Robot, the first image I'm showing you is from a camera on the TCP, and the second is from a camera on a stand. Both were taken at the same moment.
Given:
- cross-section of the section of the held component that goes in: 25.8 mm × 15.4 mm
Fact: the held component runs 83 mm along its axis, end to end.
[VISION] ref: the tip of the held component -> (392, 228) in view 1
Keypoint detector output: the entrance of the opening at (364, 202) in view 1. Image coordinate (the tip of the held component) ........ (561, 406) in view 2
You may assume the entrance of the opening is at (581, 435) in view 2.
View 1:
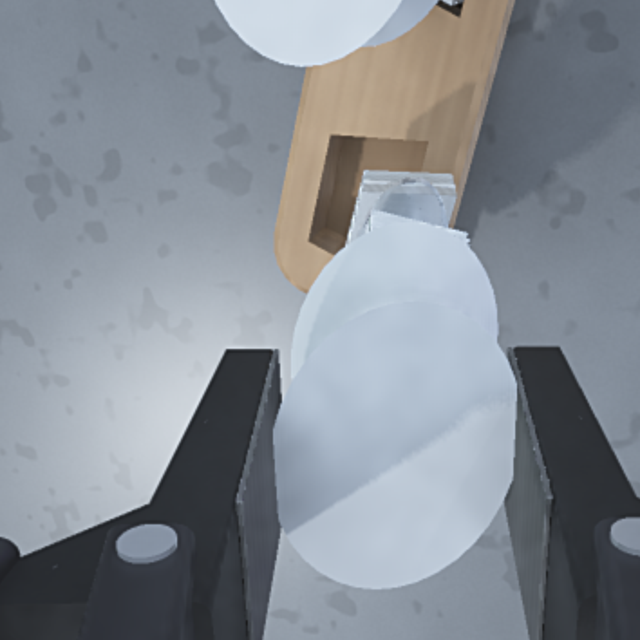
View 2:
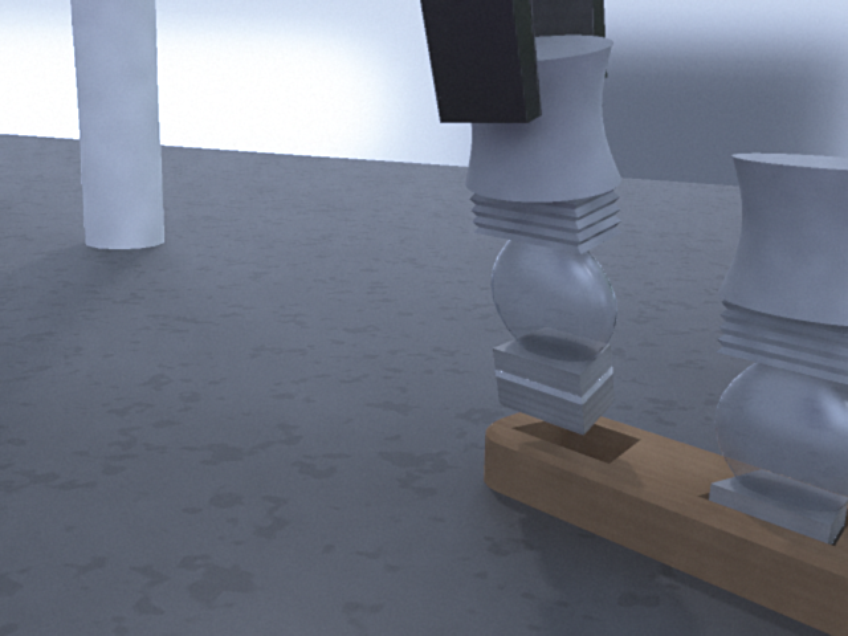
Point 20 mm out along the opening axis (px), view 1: (336, 227)
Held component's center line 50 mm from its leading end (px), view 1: (393, 336)
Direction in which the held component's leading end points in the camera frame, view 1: [-0.03, -0.43, 0.90]
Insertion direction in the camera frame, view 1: [0.18, -0.37, 0.91]
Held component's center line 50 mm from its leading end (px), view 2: (542, 205)
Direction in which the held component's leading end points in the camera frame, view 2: [0.14, 0.91, 0.39]
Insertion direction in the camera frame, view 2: [-0.03, 0.97, 0.25]
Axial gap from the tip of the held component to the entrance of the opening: 9.2 mm
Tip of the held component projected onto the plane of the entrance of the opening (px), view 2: (559, 443)
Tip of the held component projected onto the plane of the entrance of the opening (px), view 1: (402, 217)
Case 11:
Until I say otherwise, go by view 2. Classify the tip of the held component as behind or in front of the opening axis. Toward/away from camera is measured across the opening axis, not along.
In front
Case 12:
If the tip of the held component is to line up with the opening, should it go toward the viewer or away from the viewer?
Away
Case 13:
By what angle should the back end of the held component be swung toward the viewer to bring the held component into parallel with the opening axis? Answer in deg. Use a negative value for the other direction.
-10.4
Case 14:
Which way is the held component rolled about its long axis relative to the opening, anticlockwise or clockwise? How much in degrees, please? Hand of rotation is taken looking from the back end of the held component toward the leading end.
Clockwise, 1.1°
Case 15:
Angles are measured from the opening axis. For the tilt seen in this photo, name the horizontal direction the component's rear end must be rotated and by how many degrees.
Right, 7.7°
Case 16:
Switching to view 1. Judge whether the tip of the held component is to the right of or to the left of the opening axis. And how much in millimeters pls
Right, 7.6 mm
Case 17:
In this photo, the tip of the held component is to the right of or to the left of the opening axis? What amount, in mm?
Right, 7.6 mm
